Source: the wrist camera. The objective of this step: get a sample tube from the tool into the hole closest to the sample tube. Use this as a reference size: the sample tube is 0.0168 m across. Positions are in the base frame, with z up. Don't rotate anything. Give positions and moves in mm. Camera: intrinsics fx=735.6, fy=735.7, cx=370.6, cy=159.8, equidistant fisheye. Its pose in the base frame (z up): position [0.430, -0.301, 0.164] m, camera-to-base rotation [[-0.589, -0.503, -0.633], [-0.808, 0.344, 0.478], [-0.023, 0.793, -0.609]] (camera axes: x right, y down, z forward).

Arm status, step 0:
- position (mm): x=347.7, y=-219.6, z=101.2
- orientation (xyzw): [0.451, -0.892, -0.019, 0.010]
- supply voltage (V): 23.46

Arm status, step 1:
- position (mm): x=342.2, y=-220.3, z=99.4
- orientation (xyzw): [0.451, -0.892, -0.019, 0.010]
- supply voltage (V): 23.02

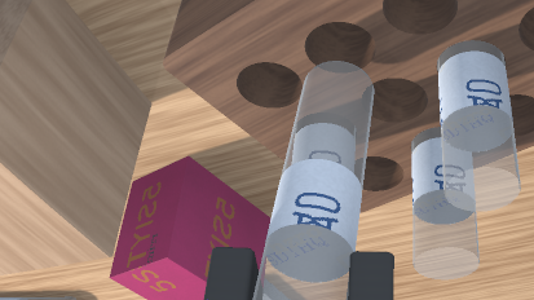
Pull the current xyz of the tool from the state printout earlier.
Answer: x=342.2, y=-220.3, z=99.4
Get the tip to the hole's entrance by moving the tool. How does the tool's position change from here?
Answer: x=2.6, y=-1.7, z=-10.2
